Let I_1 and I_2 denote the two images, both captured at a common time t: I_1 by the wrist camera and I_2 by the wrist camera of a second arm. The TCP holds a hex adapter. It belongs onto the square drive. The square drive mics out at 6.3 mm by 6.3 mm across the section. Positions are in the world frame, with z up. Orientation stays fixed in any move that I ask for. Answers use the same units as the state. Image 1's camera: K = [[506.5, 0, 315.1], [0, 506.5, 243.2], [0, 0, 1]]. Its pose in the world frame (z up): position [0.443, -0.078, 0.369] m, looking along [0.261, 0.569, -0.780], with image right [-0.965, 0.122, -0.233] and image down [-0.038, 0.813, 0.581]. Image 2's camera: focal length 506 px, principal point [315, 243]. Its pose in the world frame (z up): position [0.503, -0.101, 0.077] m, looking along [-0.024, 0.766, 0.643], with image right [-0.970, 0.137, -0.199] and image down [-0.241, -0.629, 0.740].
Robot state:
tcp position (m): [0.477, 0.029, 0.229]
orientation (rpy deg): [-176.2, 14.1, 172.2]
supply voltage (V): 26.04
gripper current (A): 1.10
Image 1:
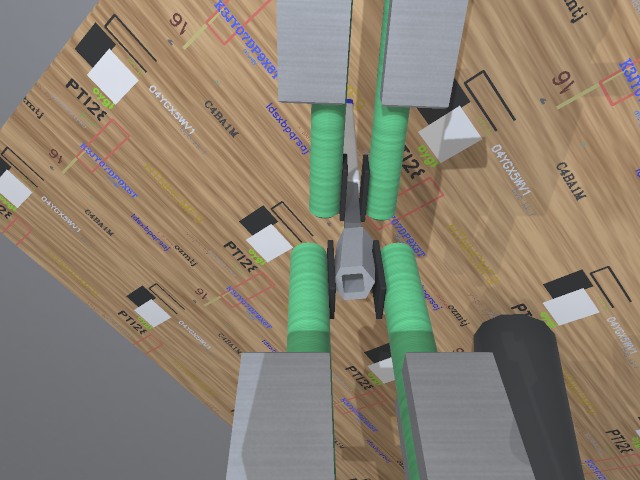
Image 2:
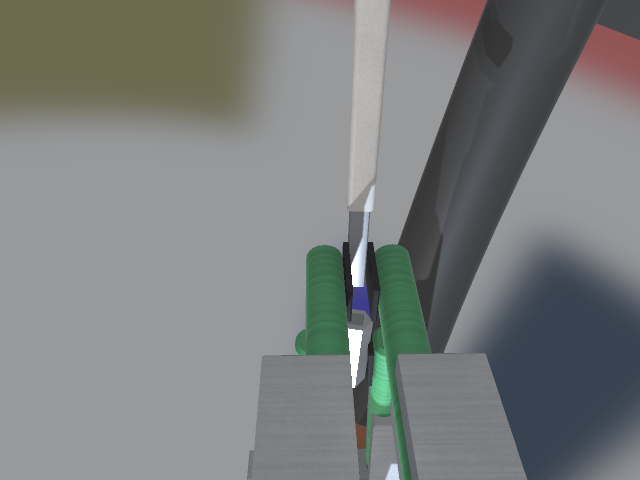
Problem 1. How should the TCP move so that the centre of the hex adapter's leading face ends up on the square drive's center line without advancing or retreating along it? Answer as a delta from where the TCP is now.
[0.001, 0.005, 0.000]

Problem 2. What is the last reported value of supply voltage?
26.04 V
